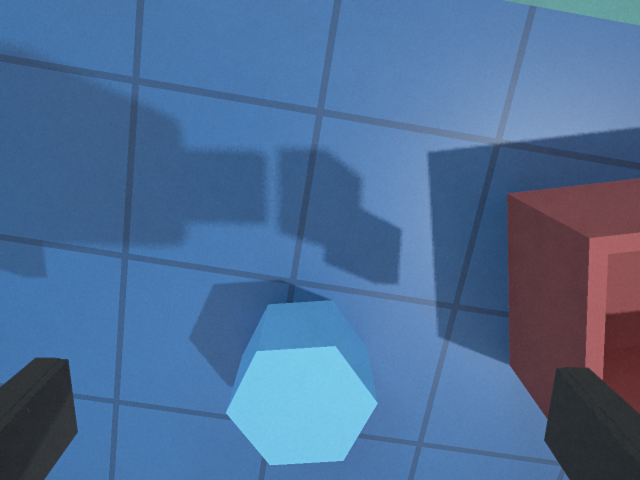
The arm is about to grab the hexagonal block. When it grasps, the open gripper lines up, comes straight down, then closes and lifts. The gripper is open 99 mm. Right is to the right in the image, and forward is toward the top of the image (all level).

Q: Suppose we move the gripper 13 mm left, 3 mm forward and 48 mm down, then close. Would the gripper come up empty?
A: Yes.

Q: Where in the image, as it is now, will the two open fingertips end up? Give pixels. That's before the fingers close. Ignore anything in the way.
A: [104, 294] and [437, 301]

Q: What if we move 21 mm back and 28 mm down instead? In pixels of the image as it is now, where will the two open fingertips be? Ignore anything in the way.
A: [132, 402] and [494, 409]
